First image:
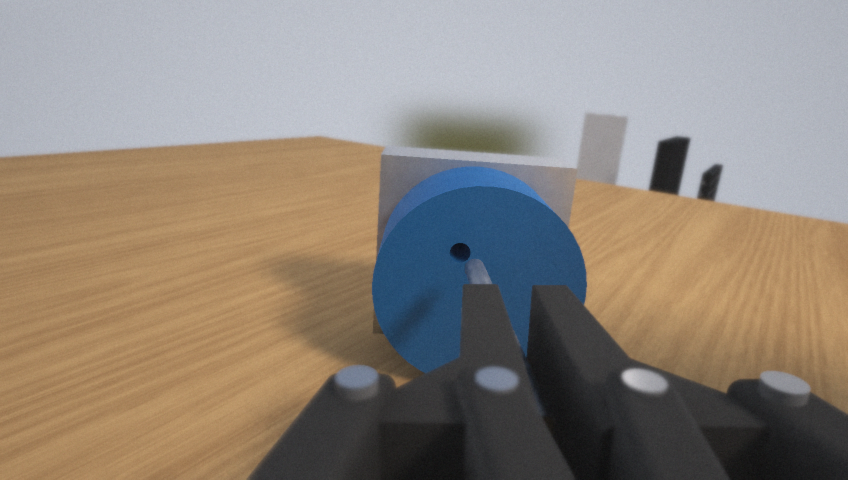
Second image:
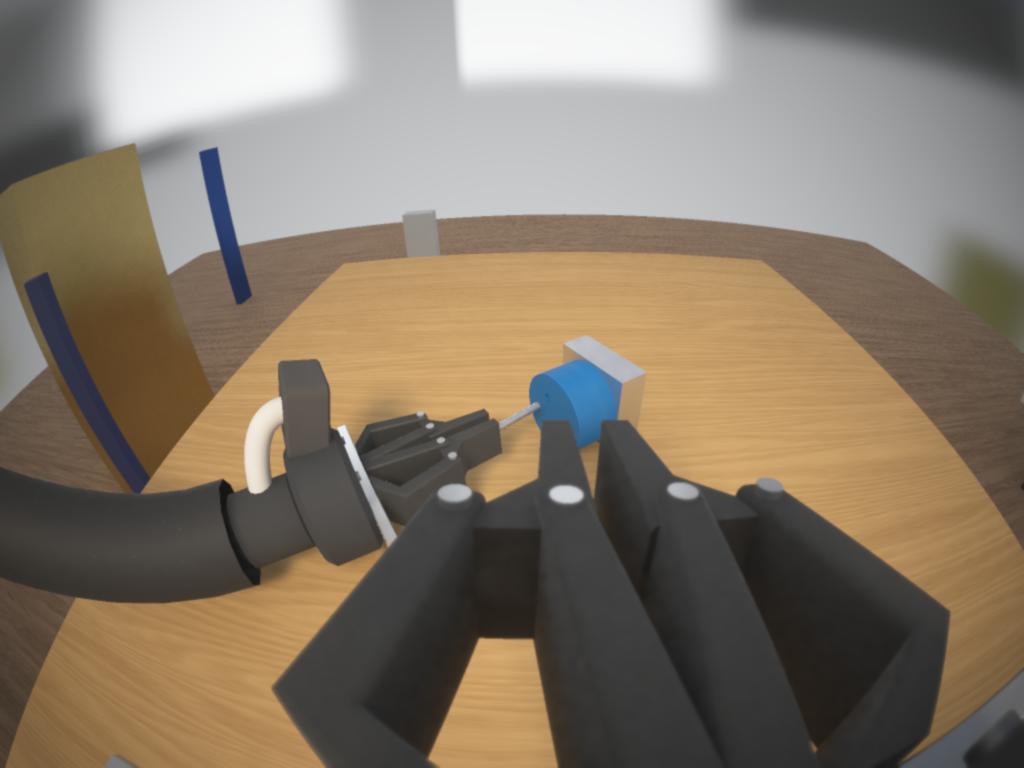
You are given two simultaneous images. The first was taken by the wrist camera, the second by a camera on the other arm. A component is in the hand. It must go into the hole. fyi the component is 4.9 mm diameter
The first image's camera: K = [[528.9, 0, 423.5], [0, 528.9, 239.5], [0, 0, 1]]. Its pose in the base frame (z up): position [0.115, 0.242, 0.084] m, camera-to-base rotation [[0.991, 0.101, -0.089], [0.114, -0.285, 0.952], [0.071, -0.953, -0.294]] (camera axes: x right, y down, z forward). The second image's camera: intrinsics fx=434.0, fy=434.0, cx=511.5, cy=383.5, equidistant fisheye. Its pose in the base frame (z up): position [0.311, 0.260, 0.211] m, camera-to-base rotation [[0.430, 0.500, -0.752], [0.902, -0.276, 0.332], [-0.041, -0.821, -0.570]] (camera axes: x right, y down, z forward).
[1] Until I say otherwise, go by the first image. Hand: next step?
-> Swing the component's tail end 4° left and 4° towards the camera, pivoting on its tip. Shift the component 2.7 mm left and 1.2 mm towards the camera. Then push it straight in.
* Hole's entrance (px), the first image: [460, 252]
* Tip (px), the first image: [474, 268]
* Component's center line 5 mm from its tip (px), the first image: [477, 276]
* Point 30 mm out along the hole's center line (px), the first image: [468, 299]
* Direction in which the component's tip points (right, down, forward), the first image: [-0.08, -0.35, 0.93]
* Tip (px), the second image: [537, 405]
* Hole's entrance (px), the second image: [547, 397]
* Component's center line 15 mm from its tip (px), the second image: [519, 415]
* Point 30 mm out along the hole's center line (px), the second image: [508, 413]
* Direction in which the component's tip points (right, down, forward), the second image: [0.80, -0.41, 0.44]
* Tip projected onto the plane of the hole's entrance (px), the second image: [550, 400]
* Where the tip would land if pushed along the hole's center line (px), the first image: [471, 255]
